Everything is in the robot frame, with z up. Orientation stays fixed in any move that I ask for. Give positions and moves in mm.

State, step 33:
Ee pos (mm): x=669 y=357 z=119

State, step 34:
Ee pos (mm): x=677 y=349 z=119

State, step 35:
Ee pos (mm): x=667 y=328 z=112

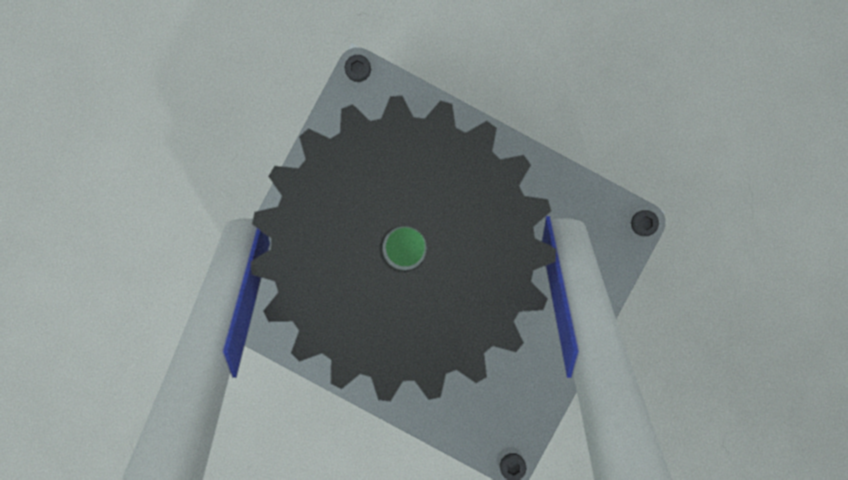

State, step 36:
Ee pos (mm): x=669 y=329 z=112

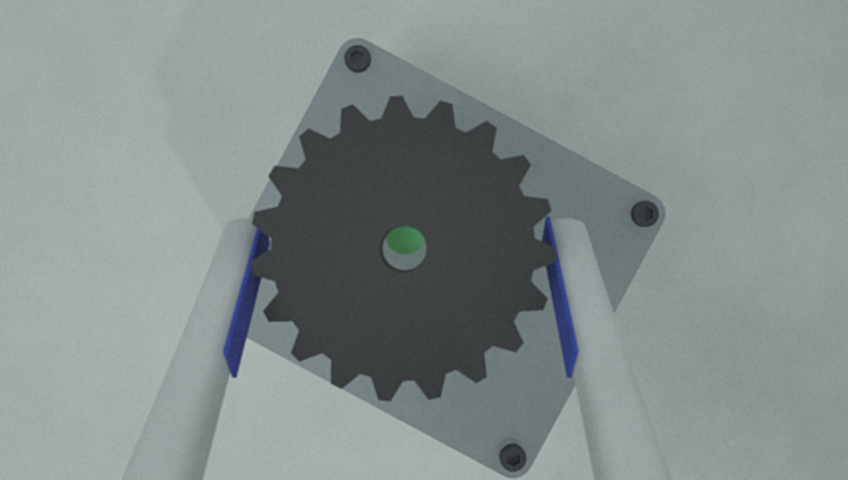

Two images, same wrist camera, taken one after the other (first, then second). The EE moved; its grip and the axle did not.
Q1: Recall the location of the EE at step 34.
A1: x=677 y=349 z=119
